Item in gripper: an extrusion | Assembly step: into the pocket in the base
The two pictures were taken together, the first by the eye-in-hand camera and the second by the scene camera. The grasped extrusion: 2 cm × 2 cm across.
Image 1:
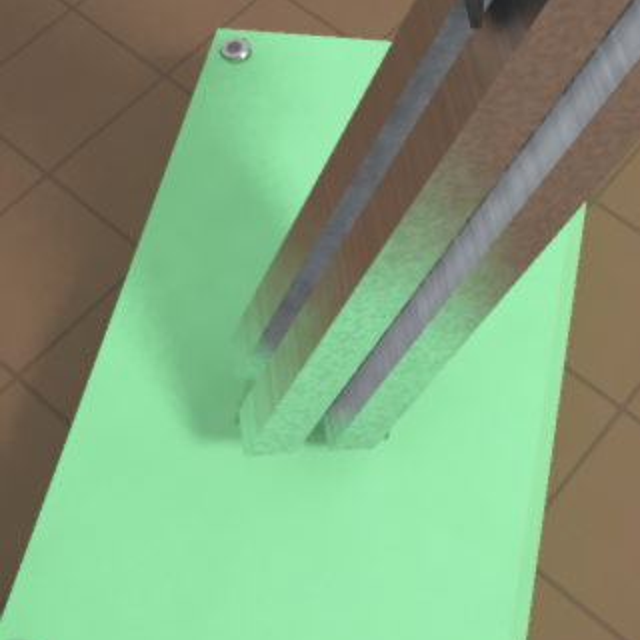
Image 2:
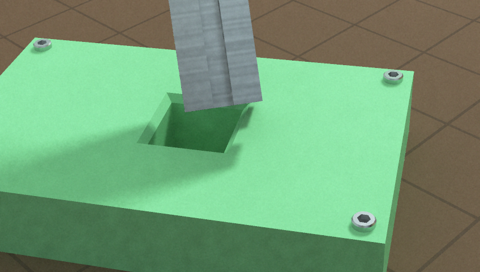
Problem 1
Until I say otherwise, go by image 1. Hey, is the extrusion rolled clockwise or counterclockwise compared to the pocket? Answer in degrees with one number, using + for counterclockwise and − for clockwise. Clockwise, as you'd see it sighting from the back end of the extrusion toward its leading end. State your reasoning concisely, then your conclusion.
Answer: Across its leading end, its midline runs from (237, 394) to (364, 390)
Matched to the pocket, that would run from (239, 372) to (363, 411)
So it's rolled about 21° counterclockwise
Answer: 21
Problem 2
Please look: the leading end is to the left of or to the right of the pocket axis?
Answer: Left
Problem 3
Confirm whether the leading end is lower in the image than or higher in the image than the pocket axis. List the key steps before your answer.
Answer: Leading end at (303, 392), pocket at (329, 358)
Gap along the axis ≈ 6.1 mm
Pushed straight in, it lands at (314, 404)
Its miss has a component of 46.9 px toward the bottom of the picture
Scale that way ≈ 5.9 px/mm
Offset = 46.9 / 5.9 = 7.9 mm
Answer: Lower
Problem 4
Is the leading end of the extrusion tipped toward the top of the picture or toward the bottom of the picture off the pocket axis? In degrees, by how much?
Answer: 11 deg down
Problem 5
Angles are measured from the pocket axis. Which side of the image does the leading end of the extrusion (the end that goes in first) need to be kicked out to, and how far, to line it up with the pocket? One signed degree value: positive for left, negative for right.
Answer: -32°
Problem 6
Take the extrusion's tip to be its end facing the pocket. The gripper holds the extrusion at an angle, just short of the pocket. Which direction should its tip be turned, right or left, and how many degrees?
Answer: Right, 32 degrees
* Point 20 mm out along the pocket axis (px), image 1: (293, 310)
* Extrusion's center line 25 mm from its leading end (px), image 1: (358, 312)
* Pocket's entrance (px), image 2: (195, 121)
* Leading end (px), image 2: (222, 106)
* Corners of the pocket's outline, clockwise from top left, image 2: (171, 96), (242, 104), (222, 148), (146, 139)
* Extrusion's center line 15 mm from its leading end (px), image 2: (214, 50)
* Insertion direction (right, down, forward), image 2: [0.05, 0.81, 0.58]
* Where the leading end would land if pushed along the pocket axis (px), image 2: (223, 125)
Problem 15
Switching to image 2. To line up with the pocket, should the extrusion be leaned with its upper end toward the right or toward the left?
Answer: Its upper end should be leaned toward the right.
